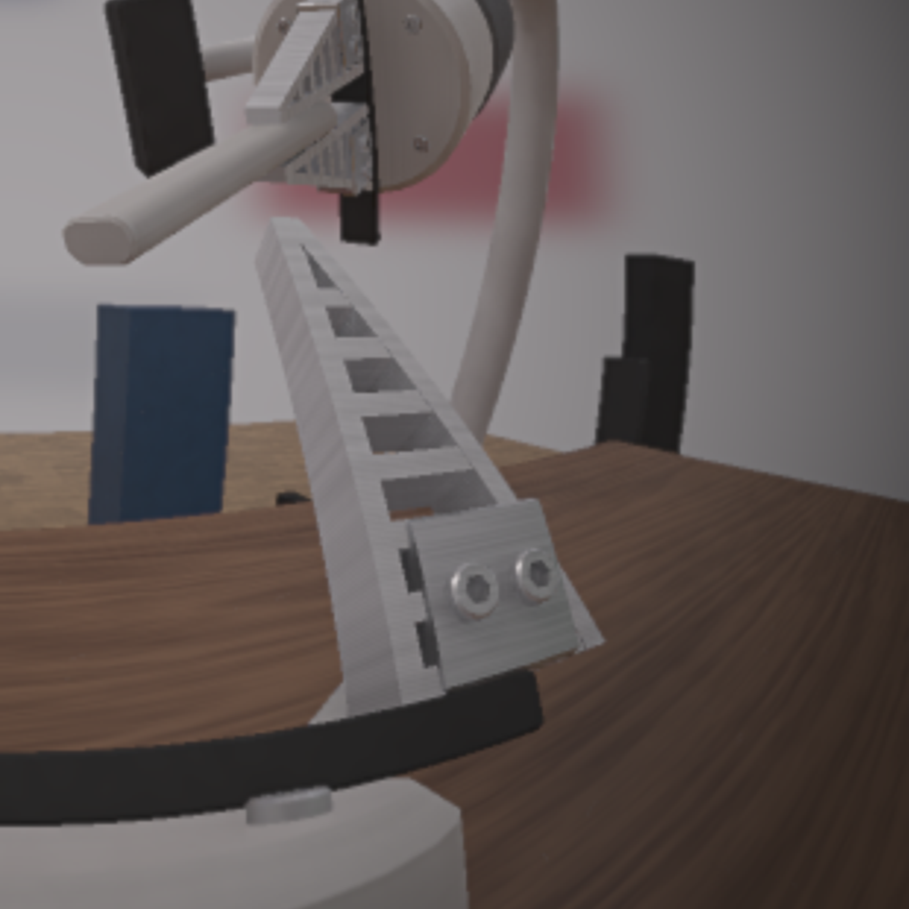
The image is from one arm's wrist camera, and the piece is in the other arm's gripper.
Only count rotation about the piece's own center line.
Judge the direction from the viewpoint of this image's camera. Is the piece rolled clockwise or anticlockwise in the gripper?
anticlockwise

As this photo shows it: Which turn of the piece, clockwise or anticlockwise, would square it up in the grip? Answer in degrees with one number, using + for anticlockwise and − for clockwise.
-8
